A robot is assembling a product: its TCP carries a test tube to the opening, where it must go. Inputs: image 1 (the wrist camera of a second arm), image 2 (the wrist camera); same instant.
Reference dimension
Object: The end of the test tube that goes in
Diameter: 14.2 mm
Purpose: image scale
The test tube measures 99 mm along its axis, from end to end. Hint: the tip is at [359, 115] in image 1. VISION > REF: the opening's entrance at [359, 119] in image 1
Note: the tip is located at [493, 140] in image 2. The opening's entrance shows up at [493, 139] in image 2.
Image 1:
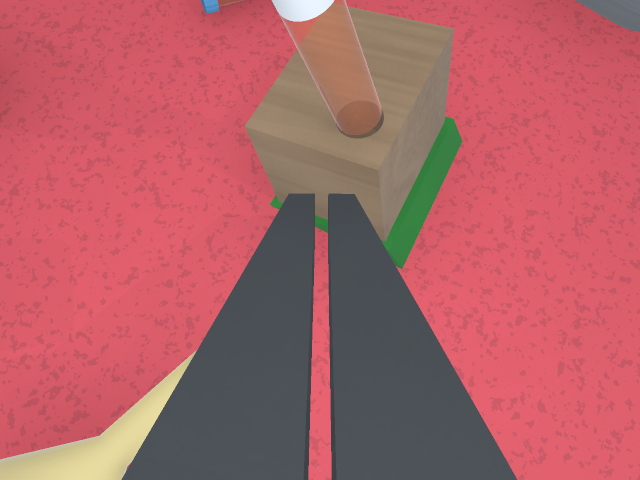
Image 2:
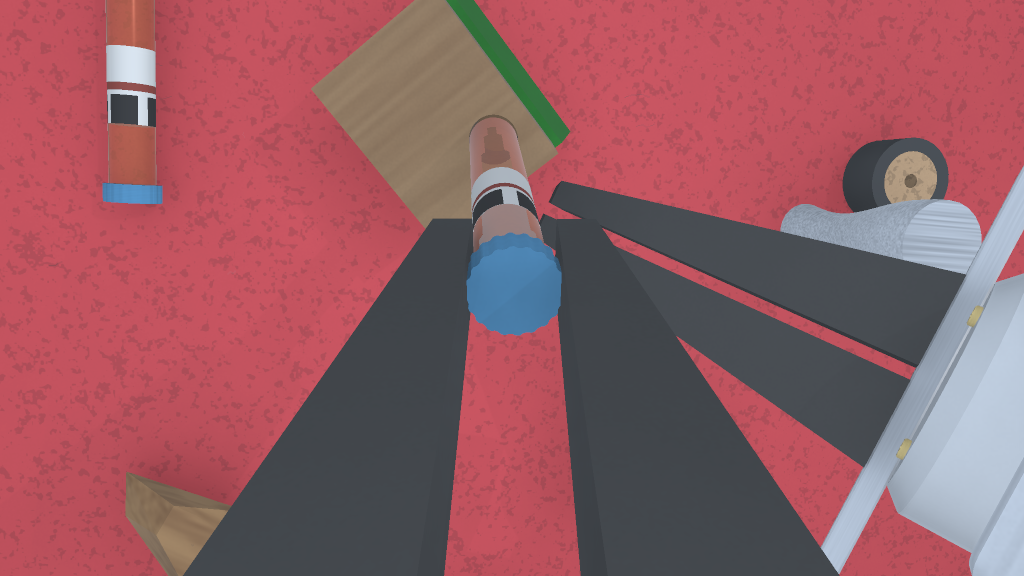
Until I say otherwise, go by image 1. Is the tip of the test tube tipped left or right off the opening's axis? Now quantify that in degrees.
Right, 9 deg

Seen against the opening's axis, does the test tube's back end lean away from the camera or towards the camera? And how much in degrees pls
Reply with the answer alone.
Towards, 8 deg

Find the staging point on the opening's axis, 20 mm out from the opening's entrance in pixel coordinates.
[353, 69]

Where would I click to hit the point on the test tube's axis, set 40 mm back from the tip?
[319, 22]

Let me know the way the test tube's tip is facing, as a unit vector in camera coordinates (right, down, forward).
[0.30, 0.30, 0.91]

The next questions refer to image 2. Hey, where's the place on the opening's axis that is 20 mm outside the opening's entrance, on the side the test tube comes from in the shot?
[491, 145]

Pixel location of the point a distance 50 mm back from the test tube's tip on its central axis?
[501, 197]

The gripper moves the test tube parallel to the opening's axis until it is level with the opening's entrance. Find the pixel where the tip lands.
[493, 140]

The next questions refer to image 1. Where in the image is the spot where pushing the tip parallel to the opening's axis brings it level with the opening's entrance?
[359, 119]
